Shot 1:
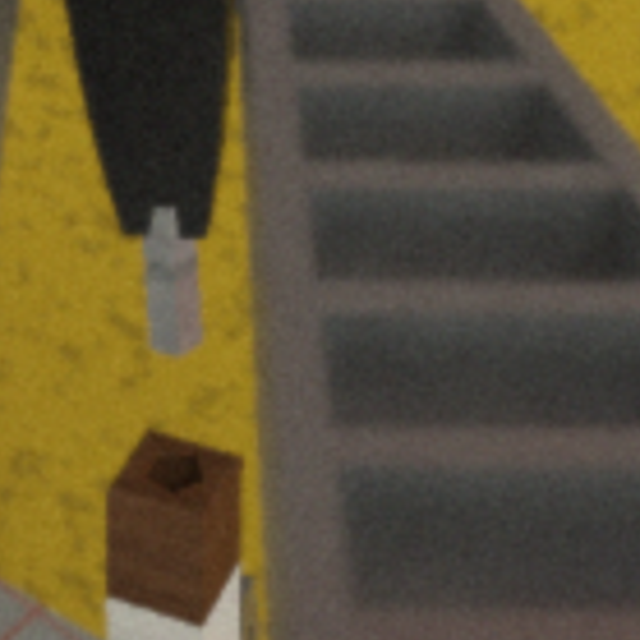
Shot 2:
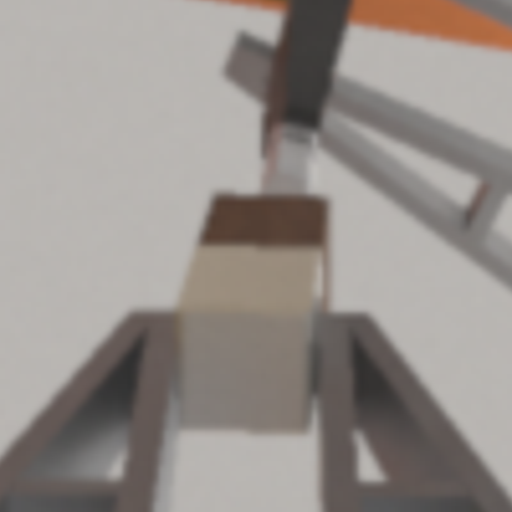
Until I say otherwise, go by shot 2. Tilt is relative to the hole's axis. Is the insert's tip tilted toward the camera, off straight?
No.

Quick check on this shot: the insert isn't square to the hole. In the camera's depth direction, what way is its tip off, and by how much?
Away from the camera, 4°

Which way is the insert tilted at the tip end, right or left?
Right

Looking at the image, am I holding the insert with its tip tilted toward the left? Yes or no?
No
